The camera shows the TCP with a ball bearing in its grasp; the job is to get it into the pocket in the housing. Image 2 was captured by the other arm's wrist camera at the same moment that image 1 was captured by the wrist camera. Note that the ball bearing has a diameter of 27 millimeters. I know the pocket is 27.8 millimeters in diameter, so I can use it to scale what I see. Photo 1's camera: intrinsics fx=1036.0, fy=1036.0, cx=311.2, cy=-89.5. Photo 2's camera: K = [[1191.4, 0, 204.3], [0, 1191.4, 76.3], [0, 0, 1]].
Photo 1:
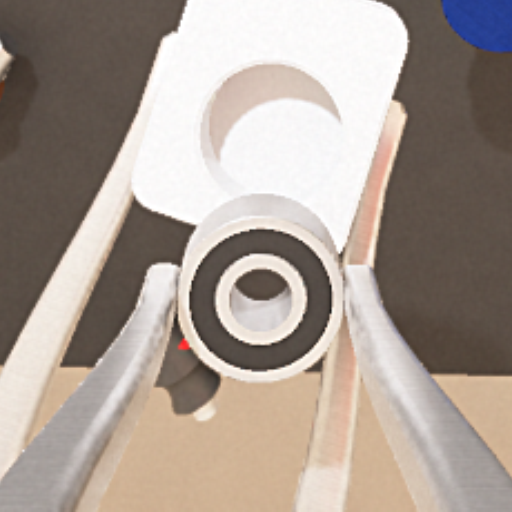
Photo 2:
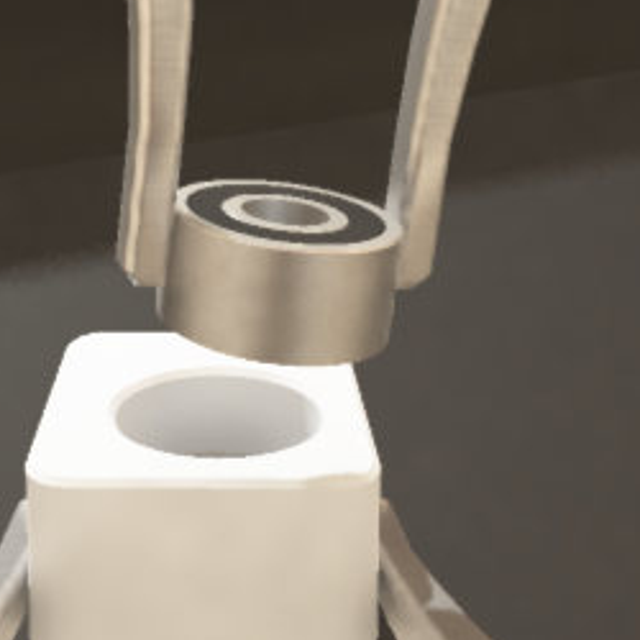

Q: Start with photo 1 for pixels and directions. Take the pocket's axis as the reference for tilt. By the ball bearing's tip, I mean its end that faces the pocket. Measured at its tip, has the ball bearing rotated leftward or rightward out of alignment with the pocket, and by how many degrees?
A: Leftward, 6°
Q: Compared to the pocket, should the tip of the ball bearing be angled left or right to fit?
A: Right.
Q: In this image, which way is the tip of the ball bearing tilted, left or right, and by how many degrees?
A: Left, 6 degrees
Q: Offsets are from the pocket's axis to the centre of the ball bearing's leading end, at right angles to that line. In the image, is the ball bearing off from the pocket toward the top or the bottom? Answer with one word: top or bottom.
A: bottom
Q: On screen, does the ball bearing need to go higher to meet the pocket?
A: Yes
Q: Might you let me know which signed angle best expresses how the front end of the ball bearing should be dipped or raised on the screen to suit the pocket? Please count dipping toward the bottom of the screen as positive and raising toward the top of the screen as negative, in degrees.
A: +4°
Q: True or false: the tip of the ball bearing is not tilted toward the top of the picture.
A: False
